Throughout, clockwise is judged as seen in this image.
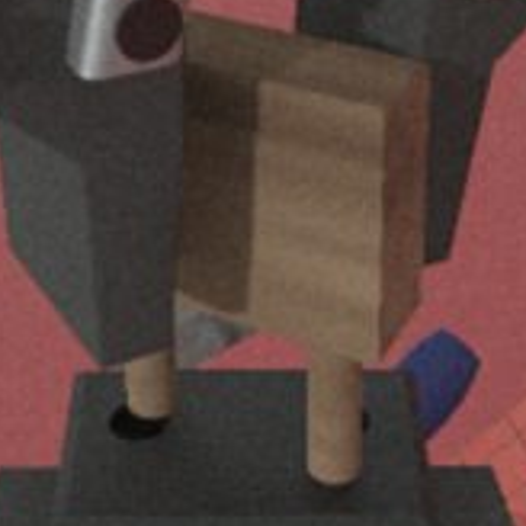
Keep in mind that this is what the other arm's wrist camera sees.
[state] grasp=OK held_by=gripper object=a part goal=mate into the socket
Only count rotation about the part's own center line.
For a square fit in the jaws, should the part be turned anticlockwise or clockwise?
clockwise
